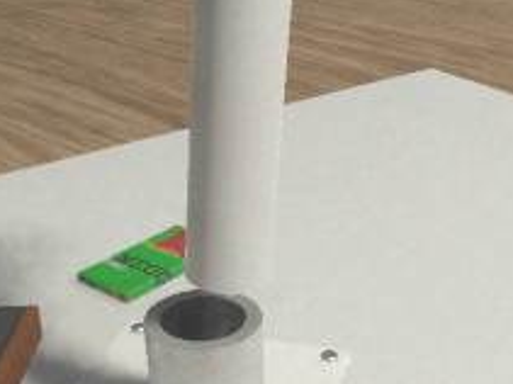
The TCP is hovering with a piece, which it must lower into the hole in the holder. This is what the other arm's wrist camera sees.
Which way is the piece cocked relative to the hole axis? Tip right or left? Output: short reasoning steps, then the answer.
Tip at (227, 275)
50 mm back along its center line: (239, 52)
If it were straight, that would be at (216, 54)
The difference has a component of 23.7 px right
At about 5.0 px/mm, that's 23.7 / 5.0 = 4.7 mm
Its rear end leans asin(4.7 / 50) = 5° that way, so its tip points left
Answer: Left
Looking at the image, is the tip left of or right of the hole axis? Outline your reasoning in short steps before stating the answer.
Tip at (227, 275), hole at (203, 318)
Gap along the axis ≈ 12.5 mm
Pushed straight in, it lands at (229, 322)
Its miss has a component of 26.1 px right
Scale that way ≈ 4.26 px/mm
Offset = 26.1 / 4.26 = 6.1 mm
Answer: Right
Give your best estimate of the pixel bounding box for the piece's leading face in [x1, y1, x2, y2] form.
[184, 257, 269, 294]
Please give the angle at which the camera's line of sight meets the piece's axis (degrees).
64
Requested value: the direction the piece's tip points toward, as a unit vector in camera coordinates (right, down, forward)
[-0.09, 0.87, 0.48]
